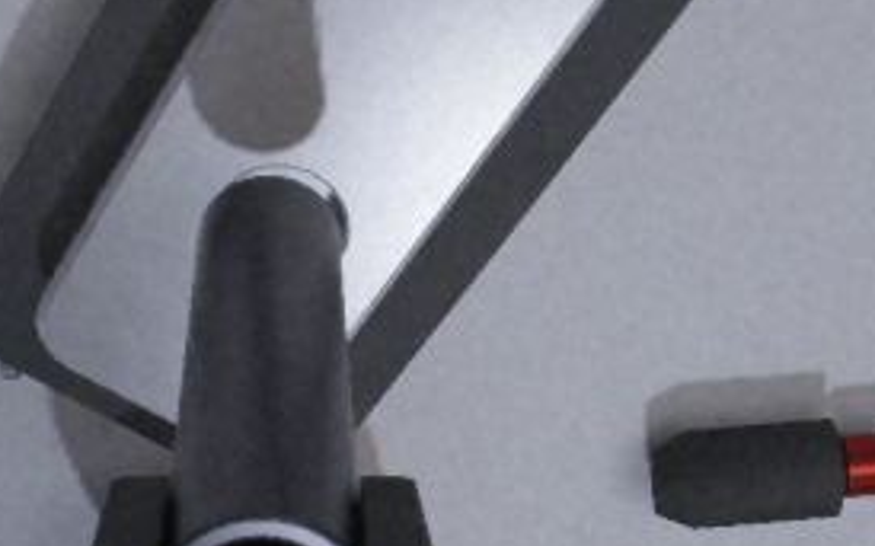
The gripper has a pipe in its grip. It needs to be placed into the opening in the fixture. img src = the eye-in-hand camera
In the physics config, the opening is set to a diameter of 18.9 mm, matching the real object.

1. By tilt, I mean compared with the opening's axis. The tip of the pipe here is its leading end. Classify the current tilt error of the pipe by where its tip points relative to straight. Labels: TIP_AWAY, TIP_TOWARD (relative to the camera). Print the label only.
TIP_AWAY

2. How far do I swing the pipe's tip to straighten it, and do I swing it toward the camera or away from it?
2°, toward the camera

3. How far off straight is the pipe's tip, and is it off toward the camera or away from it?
2°, away from the camera

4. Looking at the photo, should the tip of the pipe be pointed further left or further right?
It should be pointed further right.

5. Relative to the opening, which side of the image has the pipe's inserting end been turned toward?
Left

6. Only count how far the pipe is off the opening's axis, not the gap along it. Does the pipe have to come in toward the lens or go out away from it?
out
